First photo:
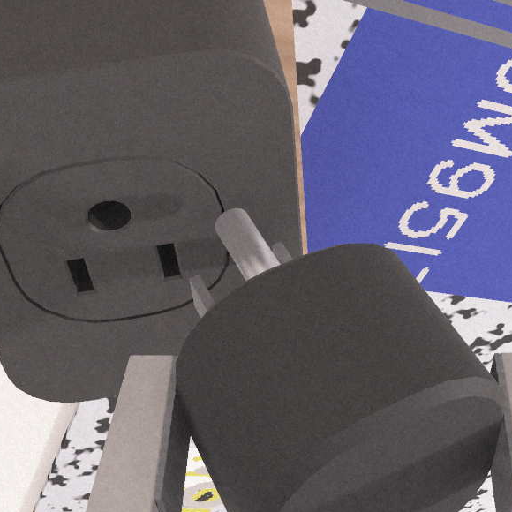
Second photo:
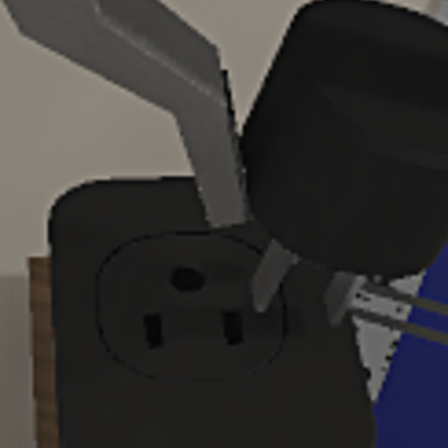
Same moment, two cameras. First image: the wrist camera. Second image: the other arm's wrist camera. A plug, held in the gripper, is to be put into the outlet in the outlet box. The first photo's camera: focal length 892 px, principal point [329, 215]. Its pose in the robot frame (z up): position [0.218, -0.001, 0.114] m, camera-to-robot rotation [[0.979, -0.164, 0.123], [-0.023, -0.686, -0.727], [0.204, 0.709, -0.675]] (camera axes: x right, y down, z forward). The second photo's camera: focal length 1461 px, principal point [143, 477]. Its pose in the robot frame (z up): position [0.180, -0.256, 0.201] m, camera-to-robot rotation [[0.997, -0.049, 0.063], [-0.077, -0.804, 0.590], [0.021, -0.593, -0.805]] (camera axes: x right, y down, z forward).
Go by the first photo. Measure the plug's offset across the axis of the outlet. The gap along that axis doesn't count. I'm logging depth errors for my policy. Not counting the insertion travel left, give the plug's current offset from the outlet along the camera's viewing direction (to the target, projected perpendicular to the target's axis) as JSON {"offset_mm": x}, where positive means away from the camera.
{"offset_mm": -1.2}
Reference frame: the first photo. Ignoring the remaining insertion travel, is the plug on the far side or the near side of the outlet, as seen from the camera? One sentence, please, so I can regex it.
It is on the near side.
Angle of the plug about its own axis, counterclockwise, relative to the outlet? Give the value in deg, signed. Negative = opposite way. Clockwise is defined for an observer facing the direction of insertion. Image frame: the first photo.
-1
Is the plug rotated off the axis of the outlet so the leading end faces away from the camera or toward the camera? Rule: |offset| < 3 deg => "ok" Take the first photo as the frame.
ok
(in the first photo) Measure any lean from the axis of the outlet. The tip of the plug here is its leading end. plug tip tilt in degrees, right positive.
-16
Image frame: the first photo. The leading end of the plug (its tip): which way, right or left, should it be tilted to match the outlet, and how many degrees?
Right, 16°
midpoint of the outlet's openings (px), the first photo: [118, 246]
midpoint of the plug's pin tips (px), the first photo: [233, 248]
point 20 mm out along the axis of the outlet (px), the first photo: [125, 363]
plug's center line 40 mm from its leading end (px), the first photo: [378, 483]
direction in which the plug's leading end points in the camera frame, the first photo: [-0.47, -0.63, 0.62]
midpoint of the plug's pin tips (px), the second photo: [289, 281]
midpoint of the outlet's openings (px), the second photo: [190, 303]
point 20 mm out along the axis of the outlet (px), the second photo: [196, 213]
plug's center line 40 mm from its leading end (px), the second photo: [396, 86]
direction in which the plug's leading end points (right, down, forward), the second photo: [-0.30, 0.58, 0.75]
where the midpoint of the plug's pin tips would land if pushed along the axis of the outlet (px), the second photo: [286, 299]
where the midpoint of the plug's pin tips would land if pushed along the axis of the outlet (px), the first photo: [229, 227]
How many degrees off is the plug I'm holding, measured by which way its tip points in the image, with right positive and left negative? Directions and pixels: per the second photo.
-16°
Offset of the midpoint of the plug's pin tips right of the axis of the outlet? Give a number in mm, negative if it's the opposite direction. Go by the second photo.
15.5
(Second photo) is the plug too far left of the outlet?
no
